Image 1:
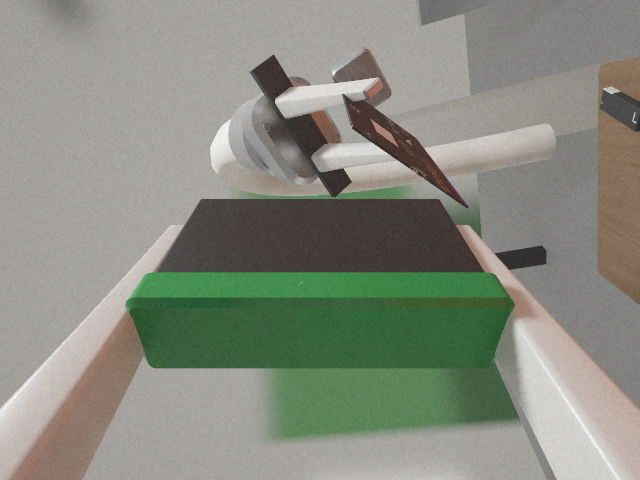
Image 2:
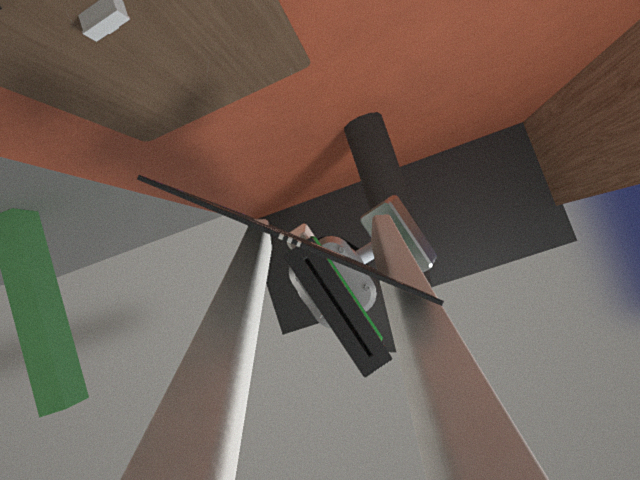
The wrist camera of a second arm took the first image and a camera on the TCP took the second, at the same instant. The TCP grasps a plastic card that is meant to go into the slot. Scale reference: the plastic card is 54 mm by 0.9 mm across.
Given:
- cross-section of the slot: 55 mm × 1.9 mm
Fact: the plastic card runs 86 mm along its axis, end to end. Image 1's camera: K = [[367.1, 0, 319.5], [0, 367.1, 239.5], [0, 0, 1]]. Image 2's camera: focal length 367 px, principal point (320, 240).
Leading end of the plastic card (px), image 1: (413, 170)
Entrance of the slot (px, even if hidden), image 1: (319, 223)
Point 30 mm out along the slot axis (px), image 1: (319, 183)
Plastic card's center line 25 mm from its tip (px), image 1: (400, 147)
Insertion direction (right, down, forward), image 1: [0.00, 0.53, -0.85]
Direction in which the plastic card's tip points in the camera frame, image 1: [0.01, 0.53, -0.85]
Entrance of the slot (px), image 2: (337, 307)
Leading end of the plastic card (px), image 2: (307, 241)
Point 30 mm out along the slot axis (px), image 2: (341, 320)
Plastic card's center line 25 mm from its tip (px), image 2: (304, 241)
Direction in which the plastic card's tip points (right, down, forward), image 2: [0.00, 0.01, 1.00]
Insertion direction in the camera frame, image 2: [0.00, 0.01, 1.00]
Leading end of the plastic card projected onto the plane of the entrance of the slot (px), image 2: (309, 241)
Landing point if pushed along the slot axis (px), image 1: (434, 205)
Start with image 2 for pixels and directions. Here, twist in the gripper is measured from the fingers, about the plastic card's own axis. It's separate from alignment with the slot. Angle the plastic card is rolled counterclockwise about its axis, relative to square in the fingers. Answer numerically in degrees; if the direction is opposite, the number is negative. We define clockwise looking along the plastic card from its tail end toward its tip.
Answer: -25
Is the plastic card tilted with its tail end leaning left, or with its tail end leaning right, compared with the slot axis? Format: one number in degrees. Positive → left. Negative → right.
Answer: 0
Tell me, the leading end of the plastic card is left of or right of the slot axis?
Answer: Left
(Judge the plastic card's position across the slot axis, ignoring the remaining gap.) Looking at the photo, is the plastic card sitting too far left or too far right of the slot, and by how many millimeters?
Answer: Too far left, 13.4 mm
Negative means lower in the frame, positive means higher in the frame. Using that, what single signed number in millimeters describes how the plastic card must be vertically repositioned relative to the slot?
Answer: -30.9 mm
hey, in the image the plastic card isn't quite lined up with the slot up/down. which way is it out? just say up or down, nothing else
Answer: up
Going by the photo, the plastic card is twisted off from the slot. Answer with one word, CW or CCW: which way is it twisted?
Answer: CCW
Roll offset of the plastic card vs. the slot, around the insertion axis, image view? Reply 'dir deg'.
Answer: ccw 34
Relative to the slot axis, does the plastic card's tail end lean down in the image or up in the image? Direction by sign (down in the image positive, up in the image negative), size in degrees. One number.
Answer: 0
